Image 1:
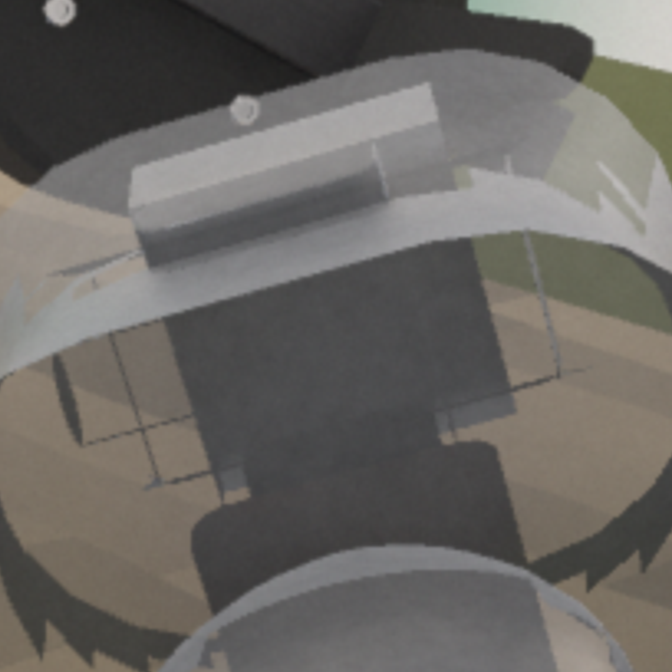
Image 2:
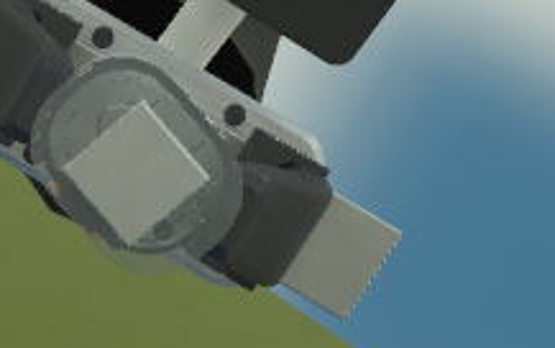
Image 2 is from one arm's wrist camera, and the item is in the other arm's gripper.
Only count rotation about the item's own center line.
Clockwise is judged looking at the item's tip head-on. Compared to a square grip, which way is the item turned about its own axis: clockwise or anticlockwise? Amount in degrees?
clockwise, 18 degrees

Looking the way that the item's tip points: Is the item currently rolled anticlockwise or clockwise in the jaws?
anticlockwise

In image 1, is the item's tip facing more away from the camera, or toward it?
away
